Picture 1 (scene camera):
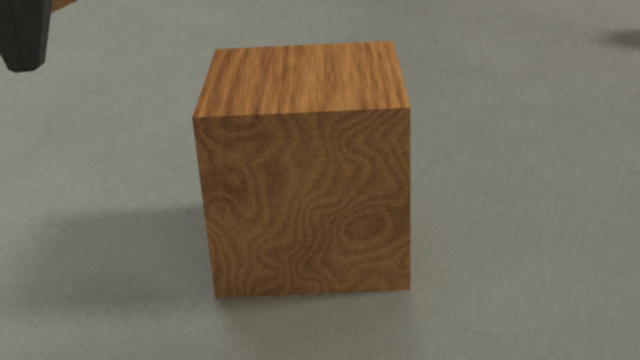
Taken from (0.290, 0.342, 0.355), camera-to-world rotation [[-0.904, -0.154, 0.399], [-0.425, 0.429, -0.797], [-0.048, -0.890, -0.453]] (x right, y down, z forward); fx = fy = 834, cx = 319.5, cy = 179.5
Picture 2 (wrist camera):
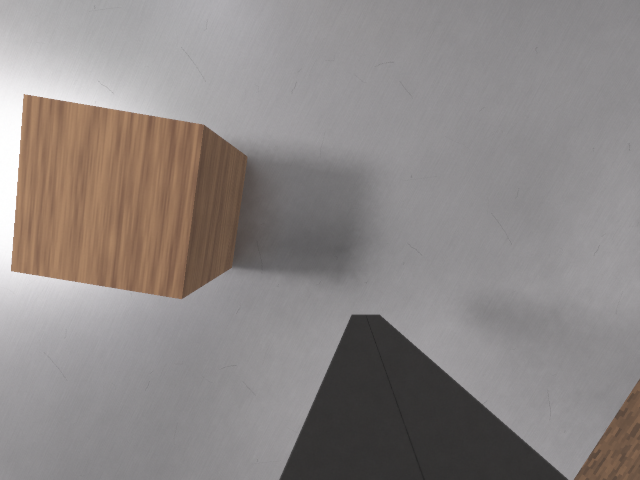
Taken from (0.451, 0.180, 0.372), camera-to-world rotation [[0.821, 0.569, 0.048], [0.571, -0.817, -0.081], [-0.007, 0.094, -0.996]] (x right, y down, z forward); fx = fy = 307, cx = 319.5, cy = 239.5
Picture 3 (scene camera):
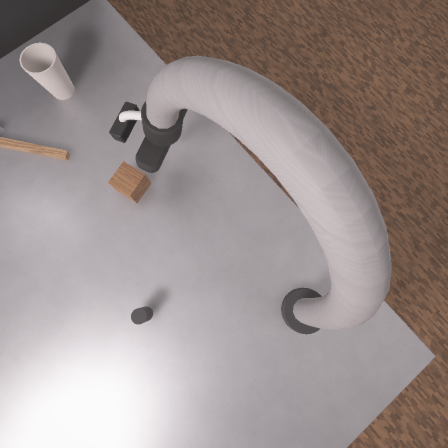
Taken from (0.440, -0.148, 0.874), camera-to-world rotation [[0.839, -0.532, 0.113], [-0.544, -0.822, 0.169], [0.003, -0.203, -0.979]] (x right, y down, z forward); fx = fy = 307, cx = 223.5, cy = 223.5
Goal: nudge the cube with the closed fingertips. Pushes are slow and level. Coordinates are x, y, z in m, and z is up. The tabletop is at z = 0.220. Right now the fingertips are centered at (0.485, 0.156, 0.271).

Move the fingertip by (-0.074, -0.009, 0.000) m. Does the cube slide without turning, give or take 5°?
Yes
